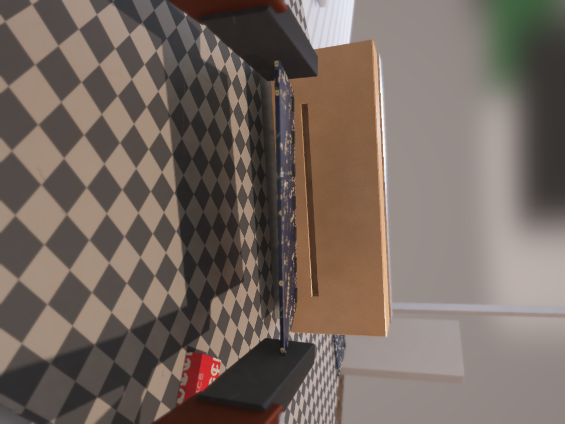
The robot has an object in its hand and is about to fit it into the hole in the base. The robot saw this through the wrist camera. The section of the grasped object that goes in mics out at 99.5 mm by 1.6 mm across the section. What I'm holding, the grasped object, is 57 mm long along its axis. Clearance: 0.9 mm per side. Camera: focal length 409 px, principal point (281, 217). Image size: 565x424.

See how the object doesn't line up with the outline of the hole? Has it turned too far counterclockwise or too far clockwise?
clockwise
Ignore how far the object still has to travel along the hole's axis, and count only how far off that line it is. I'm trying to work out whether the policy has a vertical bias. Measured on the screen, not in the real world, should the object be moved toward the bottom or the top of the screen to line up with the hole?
Bottom
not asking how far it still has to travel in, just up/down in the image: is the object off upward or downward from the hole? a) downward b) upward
b
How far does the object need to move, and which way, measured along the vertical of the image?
1.3 mm toward the bottom
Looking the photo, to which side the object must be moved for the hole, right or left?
Right
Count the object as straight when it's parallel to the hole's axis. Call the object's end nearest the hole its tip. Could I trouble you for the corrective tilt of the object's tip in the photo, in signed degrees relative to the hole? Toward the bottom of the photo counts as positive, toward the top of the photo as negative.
+2.4°
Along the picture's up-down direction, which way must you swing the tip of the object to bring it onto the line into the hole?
Downward
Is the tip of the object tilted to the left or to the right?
The tip is tilted to the left.
